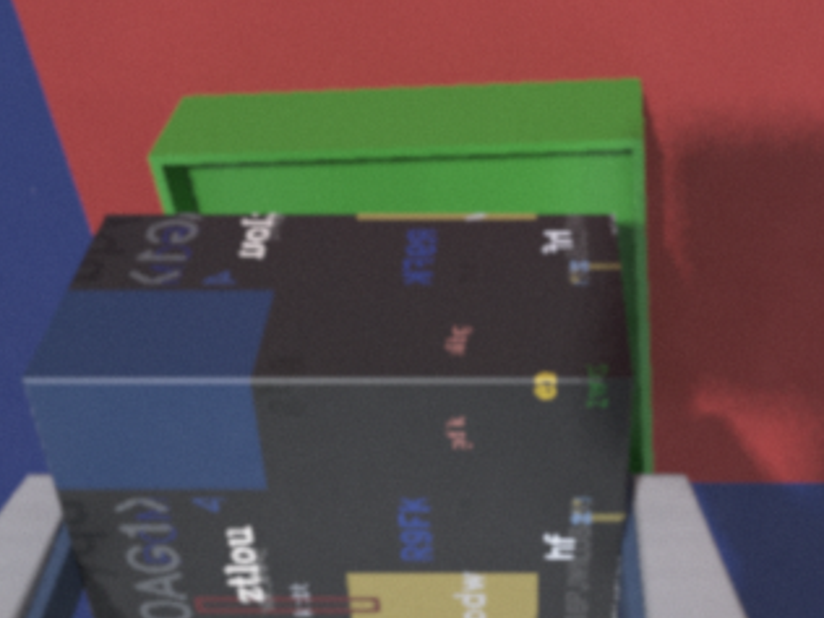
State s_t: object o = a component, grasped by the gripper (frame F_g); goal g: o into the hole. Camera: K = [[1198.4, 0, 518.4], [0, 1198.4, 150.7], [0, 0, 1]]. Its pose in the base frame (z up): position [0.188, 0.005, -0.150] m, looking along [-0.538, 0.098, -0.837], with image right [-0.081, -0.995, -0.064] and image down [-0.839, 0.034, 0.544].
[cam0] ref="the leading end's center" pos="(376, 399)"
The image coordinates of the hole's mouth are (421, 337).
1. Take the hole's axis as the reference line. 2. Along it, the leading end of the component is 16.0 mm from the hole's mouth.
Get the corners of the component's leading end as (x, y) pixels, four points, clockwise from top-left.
(106, 212), (614, 212), (596, 552), (181, 552)

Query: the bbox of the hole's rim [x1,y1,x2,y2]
[160, 148, 644, 487]

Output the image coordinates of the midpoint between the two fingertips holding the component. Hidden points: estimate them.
(360, 492)

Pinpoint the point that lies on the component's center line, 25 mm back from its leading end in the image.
(350, 578)

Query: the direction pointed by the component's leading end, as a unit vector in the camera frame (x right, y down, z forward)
[0.00, -0.53, 0.85]

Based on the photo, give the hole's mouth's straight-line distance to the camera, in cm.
15.8 cm

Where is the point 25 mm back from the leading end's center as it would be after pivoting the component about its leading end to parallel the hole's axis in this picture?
(335, 580)

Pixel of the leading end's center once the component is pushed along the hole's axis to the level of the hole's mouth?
(396, 310)

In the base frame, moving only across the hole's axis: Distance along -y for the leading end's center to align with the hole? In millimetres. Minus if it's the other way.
3

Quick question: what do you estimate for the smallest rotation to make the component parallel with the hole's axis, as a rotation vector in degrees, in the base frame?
[-4, -1, 0]

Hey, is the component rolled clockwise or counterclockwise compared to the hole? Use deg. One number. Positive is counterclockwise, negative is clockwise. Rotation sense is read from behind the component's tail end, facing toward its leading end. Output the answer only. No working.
-5

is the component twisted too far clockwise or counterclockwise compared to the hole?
clockwise

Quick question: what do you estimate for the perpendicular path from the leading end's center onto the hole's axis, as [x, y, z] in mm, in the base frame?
[-4.8, -2.6, 0.0]

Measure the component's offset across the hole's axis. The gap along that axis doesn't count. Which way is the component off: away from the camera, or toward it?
toward

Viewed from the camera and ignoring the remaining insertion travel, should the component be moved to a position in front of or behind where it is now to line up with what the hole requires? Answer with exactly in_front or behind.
behind

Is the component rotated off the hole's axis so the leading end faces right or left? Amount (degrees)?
left, 3 degrees

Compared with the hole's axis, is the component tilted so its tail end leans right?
yes

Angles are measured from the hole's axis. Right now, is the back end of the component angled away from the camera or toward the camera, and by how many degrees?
Toward the camera, 2 degrees

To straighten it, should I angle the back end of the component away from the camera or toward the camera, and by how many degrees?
Away from the camera, 2 degrees

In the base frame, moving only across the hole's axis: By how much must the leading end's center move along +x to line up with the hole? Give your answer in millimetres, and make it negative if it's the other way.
-5

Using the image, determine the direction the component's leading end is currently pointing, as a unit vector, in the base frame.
[-0.01, 0.07, -1.00]

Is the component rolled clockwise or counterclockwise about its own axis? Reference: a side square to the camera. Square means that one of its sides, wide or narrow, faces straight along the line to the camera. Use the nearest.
counterclockwise
